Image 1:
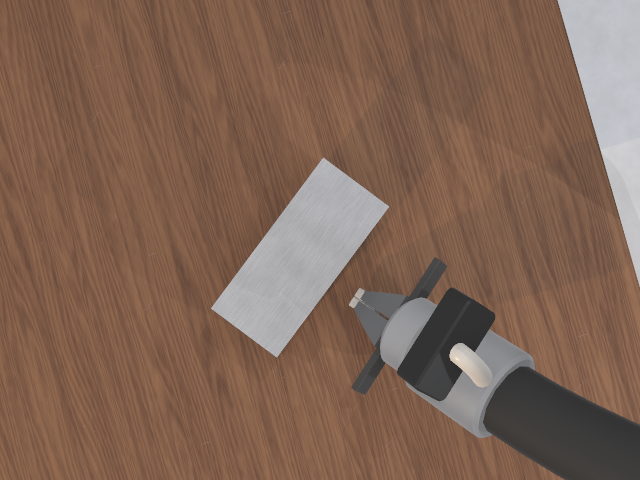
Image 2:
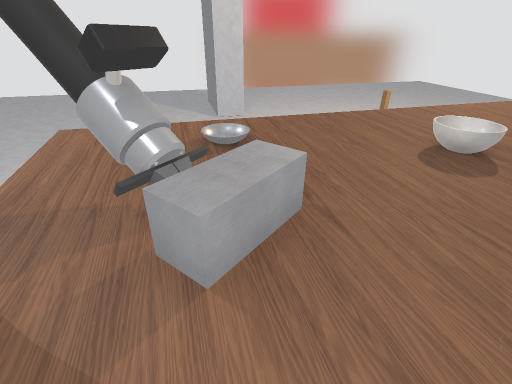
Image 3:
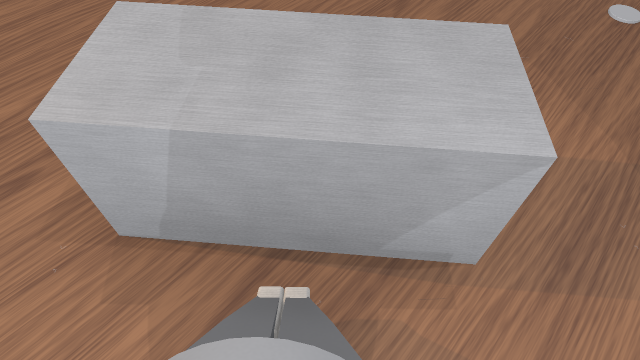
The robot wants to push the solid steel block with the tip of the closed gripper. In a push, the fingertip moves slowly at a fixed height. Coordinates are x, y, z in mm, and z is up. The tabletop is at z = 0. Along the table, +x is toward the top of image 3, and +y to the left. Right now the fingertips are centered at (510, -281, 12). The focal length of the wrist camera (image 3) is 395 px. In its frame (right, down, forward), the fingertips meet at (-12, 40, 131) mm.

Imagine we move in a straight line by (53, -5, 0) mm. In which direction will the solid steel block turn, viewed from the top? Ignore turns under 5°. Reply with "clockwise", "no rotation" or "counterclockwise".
no rotation

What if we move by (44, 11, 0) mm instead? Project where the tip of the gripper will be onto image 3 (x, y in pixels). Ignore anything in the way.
(263, 192)

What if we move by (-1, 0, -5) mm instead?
(285, 309)
